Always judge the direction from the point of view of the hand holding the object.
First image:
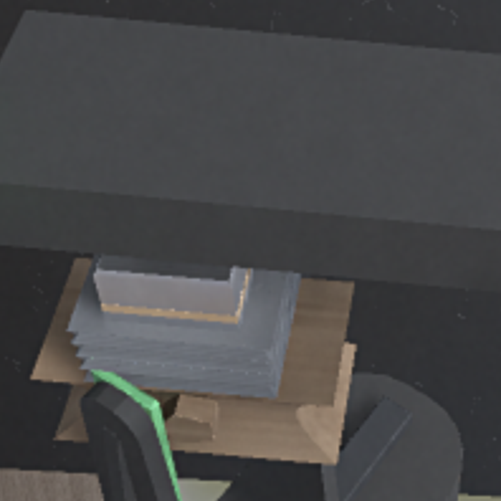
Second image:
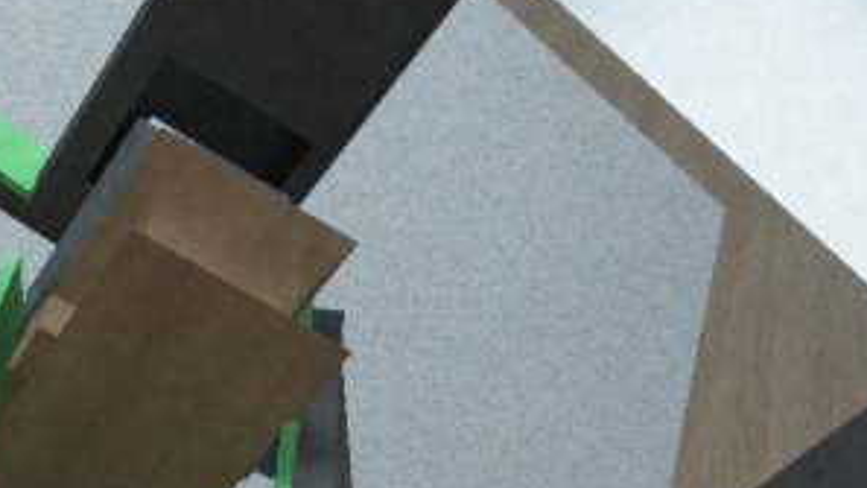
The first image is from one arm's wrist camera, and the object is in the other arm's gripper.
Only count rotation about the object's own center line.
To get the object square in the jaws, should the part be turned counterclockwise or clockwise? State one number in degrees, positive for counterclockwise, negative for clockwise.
28

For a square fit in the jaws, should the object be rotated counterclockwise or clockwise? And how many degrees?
Counterclockwise, 28 degrees
